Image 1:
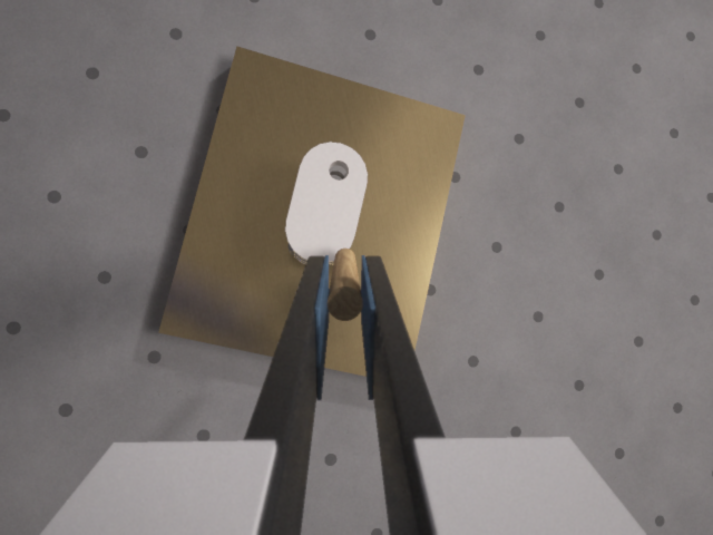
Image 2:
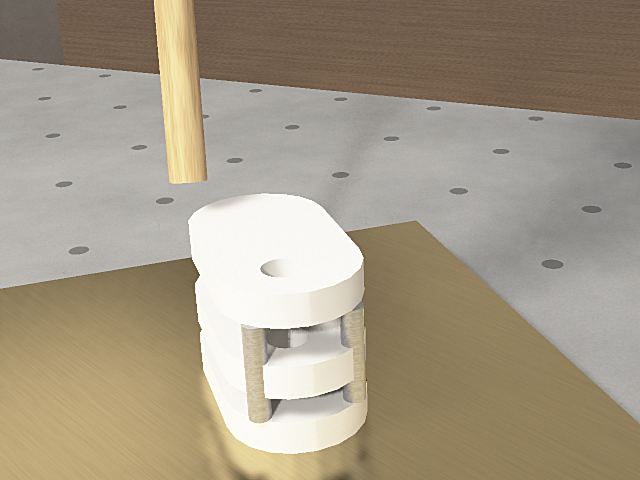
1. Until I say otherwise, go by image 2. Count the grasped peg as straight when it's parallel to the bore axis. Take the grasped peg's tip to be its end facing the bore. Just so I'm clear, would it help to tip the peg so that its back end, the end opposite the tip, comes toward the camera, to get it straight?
Yes

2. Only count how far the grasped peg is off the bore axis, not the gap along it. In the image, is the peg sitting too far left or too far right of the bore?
Left

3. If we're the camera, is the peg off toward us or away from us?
away from us

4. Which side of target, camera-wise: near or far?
Far.
